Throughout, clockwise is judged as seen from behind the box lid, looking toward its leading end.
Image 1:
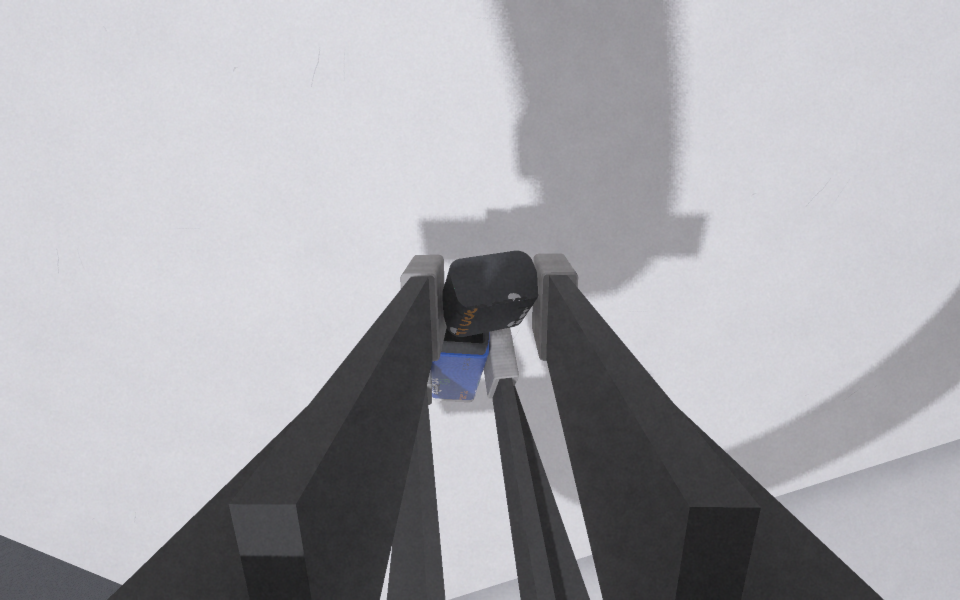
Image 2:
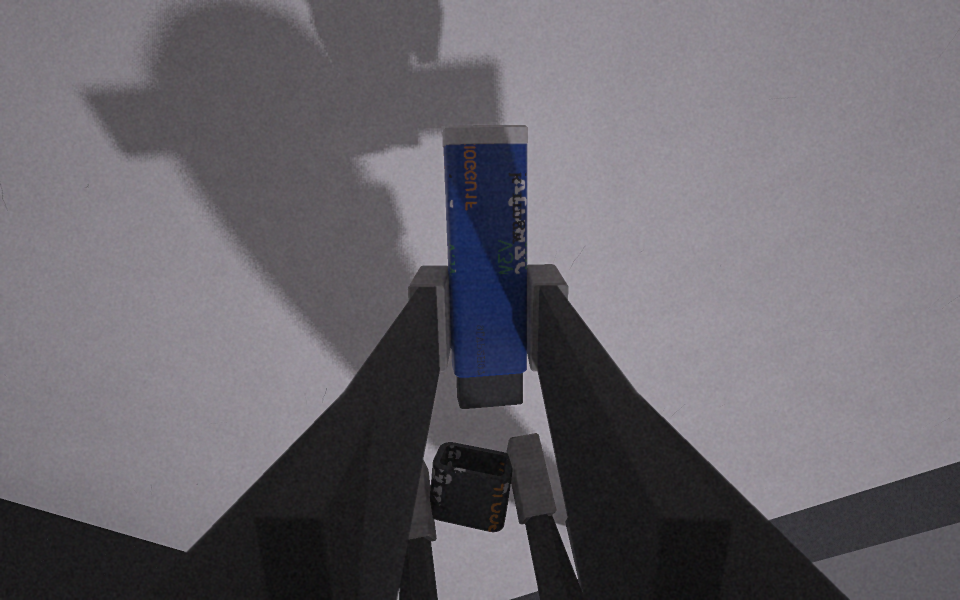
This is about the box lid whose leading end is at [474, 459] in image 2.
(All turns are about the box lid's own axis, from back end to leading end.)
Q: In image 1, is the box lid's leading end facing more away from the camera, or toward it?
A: Away

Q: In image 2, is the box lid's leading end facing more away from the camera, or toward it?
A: Toward

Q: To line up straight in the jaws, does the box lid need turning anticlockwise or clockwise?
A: Clockwise

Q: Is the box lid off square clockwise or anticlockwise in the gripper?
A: Anticlockwise
